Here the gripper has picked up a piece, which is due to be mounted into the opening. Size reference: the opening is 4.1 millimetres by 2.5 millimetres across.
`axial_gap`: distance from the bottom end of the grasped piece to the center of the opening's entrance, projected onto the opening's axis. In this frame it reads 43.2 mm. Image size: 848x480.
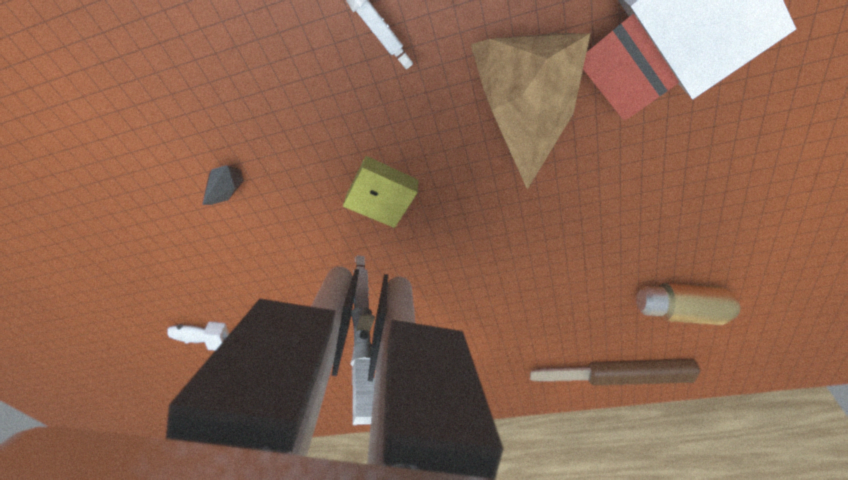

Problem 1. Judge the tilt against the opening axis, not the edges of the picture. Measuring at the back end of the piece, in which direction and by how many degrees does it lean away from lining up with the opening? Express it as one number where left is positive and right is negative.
-10°
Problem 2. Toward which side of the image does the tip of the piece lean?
Left
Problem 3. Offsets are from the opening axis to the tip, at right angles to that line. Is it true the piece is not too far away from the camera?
No
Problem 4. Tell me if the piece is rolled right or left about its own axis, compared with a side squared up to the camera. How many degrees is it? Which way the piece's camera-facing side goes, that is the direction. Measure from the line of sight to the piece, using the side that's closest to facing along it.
Can't tell exactly from this view: somewhere between 9 degrees left and 31 degrees right. I'd look again from closer, or from another side.
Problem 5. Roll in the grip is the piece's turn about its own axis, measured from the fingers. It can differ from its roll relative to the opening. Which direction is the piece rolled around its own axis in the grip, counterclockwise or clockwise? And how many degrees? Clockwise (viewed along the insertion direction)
Unclear from this view: somewhere between 19 degrees clockwise and 20 degrees counterclockwise. A closer look or another angle would help.
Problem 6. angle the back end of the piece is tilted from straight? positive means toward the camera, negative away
-3°
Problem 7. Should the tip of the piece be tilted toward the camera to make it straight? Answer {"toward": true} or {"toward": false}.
{"toward": false}
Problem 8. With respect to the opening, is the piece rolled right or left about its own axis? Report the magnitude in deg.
Hard to tell from this view: somewhere between 30 degrees left and 10 degrees right. I'd look again from closer, or from another side.
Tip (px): (360, 257)
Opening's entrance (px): (374, 193)
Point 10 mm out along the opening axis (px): (371, 205)
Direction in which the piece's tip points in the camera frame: [-0.12, -0.73, 0.68]
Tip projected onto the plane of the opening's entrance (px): (373, 196)
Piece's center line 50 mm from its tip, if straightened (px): (337, 361)
